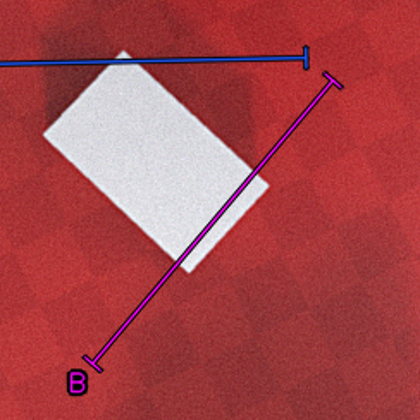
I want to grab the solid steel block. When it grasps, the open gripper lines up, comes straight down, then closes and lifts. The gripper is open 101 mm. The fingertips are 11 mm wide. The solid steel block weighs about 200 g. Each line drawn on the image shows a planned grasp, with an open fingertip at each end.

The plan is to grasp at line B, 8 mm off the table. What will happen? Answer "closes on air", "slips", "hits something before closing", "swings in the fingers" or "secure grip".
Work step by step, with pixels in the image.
Open fingertips: (92, 363) and (332, 80)
Way in: clear.
The fingers overlap it by 8 mm from their tips.
Width at the pads: 30 mm
Once gripped, the pads press on it head-on.
Weight: about 200 g
Center of mass: (154, 161), 23 mm horizontally from the middle of where it's gripped
The pads can hold that.
Answer: secure grip
